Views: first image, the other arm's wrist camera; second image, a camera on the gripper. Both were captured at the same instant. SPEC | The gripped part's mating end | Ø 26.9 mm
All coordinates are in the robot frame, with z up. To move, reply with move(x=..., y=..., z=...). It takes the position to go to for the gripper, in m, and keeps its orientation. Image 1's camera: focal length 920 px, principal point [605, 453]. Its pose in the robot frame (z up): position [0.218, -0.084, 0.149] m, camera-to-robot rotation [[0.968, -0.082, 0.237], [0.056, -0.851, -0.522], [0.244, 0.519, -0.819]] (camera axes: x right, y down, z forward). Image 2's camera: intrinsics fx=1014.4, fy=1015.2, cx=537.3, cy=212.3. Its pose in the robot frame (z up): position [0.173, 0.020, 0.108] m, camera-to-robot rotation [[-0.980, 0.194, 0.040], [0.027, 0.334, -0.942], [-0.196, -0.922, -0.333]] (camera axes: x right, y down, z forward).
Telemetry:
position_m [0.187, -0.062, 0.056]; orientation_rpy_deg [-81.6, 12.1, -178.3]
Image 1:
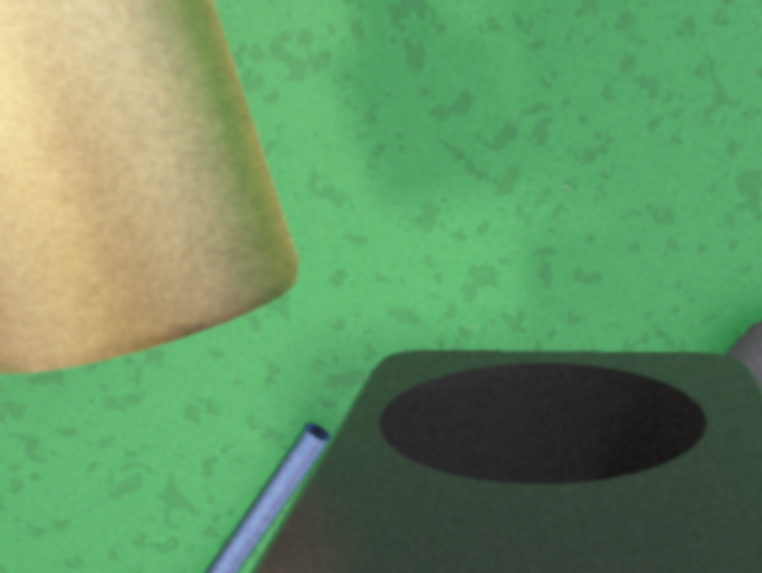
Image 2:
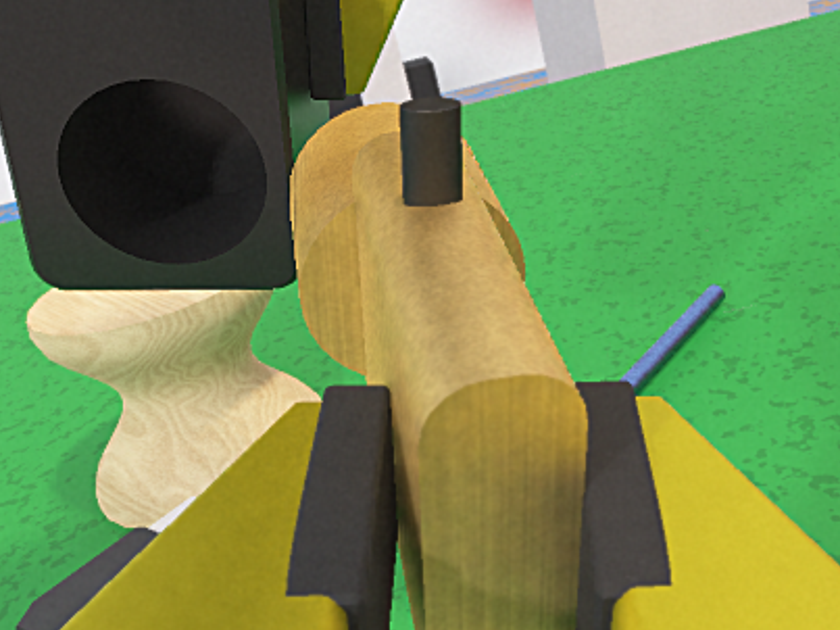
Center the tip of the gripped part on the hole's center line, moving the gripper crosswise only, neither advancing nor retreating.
move(x=0.221, y=-0.061, z=0.061)
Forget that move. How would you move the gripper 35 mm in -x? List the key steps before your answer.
Now at [0.187, -0.062, 0.056]
Move by [-0.035, 0.000, 0.000]
x: 0.187 - 0.035 = 0.152
y: -0.062 + 0.000 = -0.062
z: 0.056 + 0.000 = 0.056
Answer: move(x=0.152, y=-0.062, z=0.056)
